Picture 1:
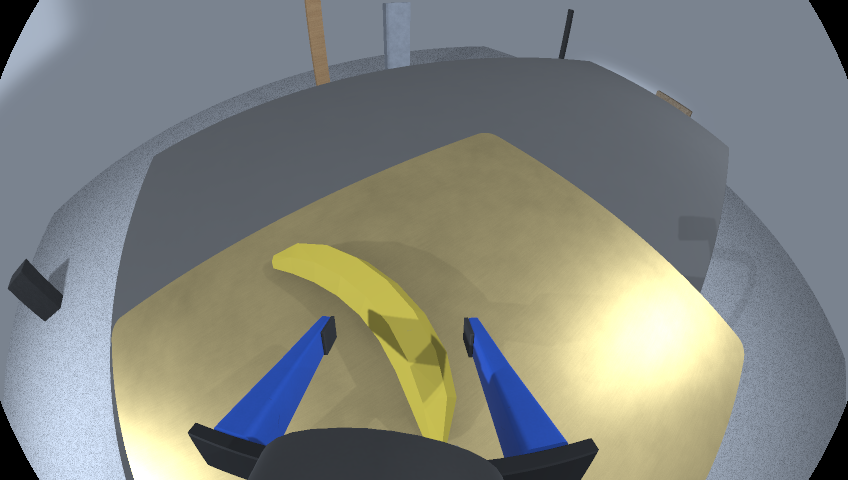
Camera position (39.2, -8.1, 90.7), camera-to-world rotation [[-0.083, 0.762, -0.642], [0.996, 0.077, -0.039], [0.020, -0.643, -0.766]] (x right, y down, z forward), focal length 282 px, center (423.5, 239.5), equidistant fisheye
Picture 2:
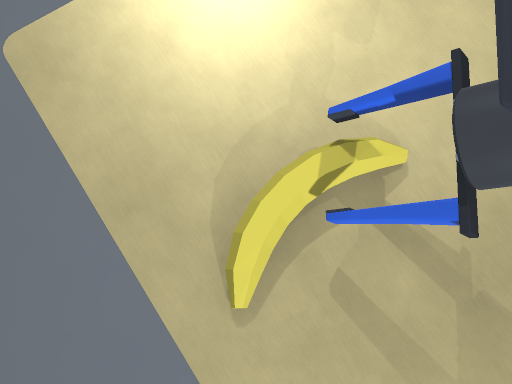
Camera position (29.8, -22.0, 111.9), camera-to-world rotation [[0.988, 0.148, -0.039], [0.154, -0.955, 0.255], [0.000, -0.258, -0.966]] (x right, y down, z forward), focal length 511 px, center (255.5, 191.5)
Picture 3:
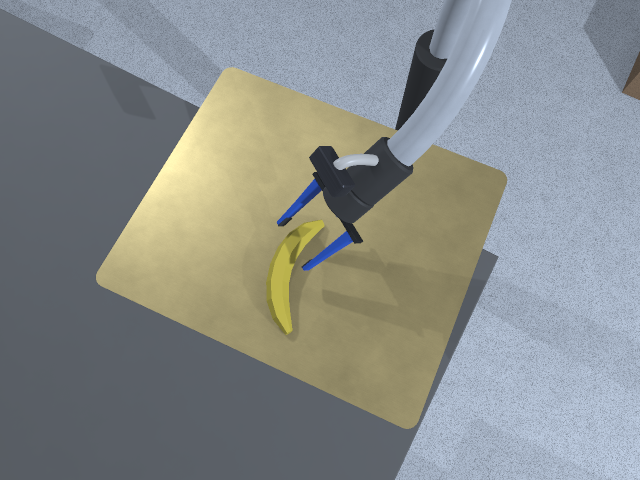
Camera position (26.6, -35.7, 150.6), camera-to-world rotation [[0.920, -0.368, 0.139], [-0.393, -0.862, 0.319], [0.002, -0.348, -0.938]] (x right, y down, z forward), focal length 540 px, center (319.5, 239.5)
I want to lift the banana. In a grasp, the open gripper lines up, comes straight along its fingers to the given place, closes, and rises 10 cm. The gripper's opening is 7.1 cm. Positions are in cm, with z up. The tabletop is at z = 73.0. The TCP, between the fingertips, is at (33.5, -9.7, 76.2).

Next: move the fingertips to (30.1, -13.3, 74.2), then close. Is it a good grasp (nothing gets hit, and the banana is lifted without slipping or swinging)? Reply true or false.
false
